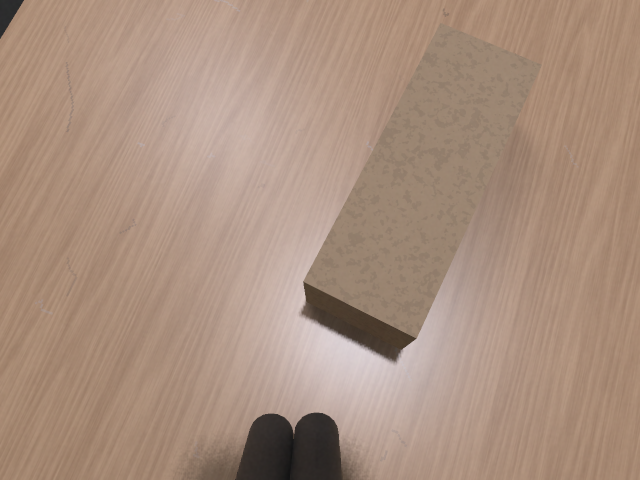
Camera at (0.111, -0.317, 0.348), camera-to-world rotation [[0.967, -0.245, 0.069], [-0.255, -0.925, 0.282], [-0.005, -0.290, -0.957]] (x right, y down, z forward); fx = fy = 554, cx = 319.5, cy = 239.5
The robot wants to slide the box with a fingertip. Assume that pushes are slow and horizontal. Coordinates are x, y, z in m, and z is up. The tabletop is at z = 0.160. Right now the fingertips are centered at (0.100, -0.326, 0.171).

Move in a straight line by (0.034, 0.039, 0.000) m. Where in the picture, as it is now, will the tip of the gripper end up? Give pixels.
(368, 295)

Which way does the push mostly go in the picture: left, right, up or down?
up

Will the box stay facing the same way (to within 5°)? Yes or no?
Yes
